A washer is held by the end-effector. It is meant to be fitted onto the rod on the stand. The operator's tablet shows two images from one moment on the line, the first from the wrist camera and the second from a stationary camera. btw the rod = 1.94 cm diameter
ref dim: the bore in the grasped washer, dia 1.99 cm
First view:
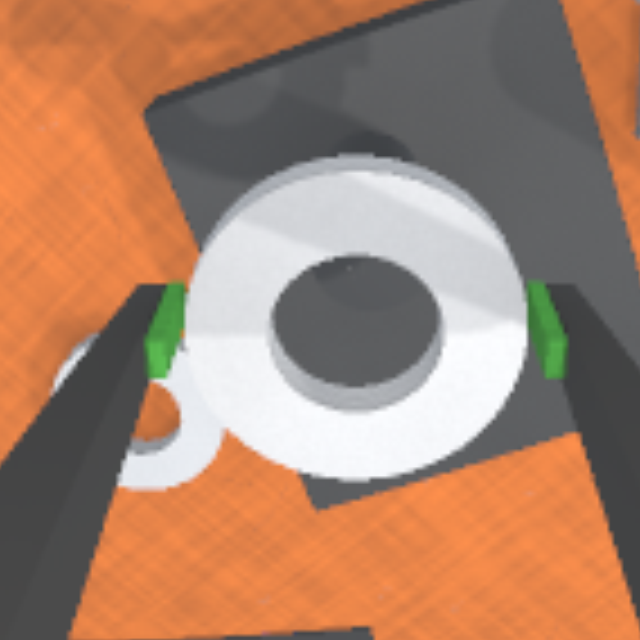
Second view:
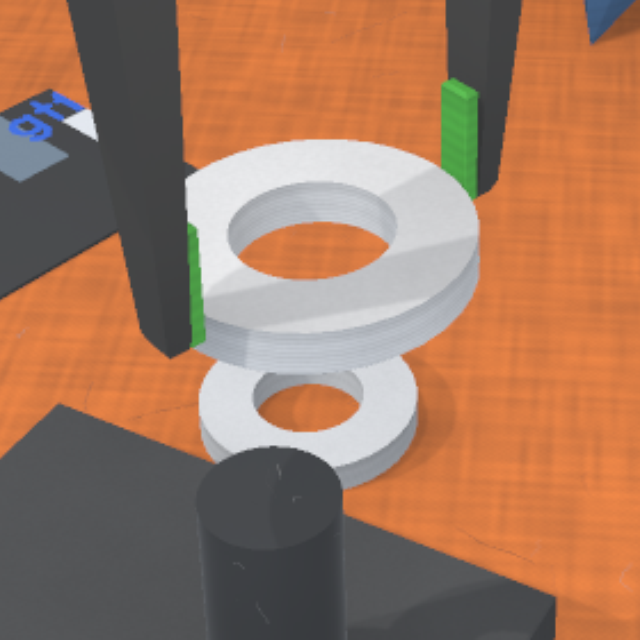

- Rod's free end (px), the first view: [371, 254]
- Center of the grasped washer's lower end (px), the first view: [355, 313]
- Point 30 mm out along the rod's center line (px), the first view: [375, 338]
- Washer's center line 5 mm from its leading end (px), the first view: [356, 332]
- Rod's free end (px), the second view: [269, 496]
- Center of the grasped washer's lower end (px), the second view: [315, 270]
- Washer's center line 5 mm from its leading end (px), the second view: [312, 235]
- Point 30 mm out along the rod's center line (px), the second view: [259, 317]
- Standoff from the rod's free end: 40.6 mm
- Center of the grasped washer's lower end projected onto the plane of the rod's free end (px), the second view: [324, 520]
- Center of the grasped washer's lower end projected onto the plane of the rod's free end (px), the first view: [355, 204]
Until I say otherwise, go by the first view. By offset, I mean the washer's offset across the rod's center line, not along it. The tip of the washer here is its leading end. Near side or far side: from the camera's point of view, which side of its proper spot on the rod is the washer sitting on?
Near side
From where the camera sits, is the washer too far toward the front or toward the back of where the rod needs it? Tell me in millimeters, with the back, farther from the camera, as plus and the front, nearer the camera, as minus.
-8.3 mm
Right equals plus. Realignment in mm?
2.3 mm
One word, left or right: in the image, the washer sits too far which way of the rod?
left
